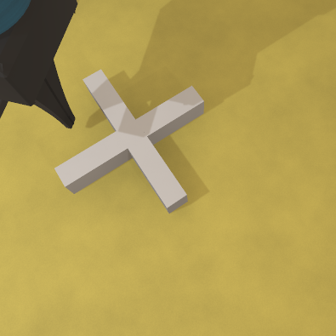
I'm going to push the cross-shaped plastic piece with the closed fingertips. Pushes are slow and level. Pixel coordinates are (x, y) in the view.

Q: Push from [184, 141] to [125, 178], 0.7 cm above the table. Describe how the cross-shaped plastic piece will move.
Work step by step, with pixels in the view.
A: In the view, it goes mostly left.
The center of mass is at [134, 139].
The push's line passes below the center of mass.
Pushing left, below the center of mass, turns it clockwise.
Answer: It slides, and turns clockwise by about 30° (seen from above).
